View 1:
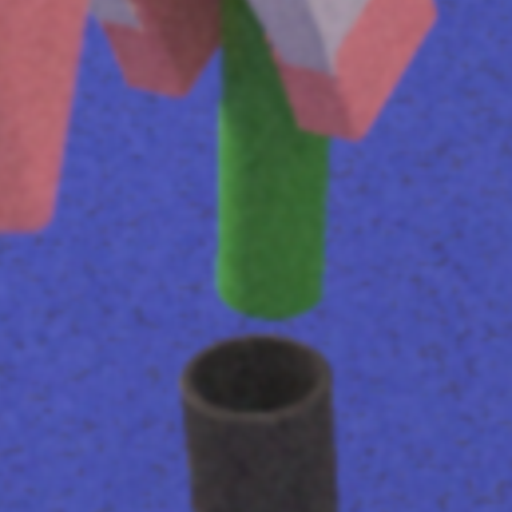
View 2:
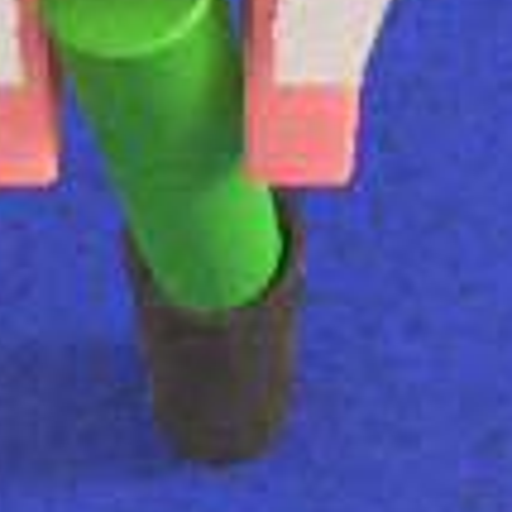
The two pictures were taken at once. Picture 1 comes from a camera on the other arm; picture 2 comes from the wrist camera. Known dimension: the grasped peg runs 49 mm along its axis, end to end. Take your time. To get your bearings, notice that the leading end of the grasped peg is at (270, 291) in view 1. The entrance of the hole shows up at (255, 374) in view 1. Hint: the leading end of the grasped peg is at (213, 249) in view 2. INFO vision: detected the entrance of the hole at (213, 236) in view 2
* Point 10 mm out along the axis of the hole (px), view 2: (211, 194)
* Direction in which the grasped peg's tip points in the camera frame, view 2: [0.12, 0.25, 0.96]
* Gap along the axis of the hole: 8 mm
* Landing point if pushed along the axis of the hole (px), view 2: (215, 281)
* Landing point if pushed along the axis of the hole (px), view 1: (274, 354)

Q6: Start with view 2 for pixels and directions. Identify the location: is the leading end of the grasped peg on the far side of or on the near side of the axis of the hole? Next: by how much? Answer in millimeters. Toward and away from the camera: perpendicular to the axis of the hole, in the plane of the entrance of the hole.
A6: Near side, 4 mm

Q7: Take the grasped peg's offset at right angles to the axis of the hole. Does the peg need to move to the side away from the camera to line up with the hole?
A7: Yes

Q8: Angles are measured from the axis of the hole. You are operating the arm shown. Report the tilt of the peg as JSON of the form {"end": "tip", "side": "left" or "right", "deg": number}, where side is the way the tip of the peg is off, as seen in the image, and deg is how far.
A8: {"end": "tip", "side": "right", "deg": 5.2}

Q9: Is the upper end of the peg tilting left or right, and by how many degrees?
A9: Left, 5.2 degrees

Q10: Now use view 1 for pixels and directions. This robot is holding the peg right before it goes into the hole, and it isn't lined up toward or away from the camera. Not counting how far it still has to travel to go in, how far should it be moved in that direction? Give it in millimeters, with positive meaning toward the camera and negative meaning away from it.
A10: +3 mm

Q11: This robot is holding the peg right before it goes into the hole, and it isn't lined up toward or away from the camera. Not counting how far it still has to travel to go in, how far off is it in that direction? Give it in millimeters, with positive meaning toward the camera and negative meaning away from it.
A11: -3 mm
